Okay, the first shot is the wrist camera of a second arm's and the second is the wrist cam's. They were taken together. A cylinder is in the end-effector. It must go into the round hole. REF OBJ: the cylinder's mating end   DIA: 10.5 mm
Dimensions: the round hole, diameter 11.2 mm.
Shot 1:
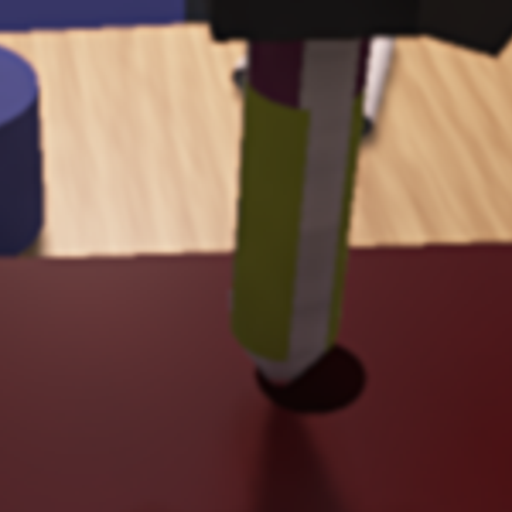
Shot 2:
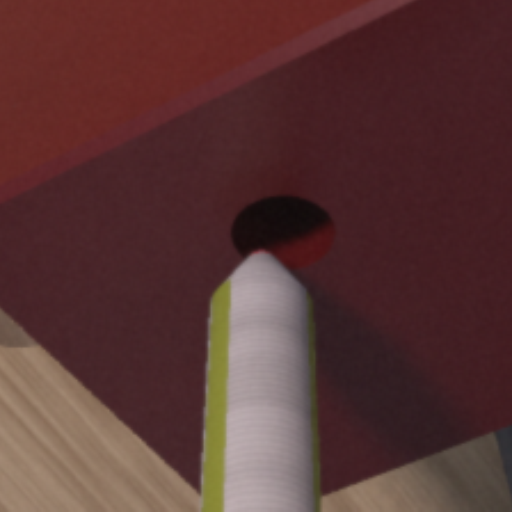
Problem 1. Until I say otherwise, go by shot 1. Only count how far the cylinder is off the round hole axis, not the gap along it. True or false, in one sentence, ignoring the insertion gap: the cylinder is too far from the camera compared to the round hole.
False, it is not too far from the camera.

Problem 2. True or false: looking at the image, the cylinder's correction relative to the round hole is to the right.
True

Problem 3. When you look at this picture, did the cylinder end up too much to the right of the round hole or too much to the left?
left
